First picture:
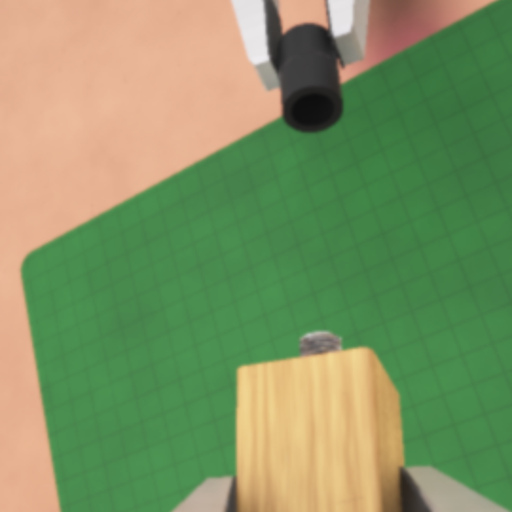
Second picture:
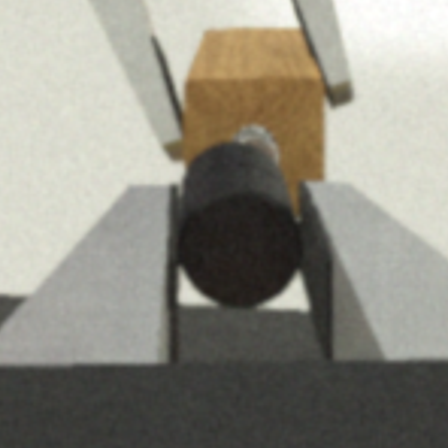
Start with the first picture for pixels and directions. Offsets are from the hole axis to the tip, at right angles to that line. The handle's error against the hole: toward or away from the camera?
Away
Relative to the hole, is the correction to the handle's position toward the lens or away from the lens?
Toward the lens
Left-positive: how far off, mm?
3.4 mm
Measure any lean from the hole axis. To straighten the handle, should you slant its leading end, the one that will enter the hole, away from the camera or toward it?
away
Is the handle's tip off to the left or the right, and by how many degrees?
The right, 3°
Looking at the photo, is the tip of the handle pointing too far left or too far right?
It's pointing too far right.
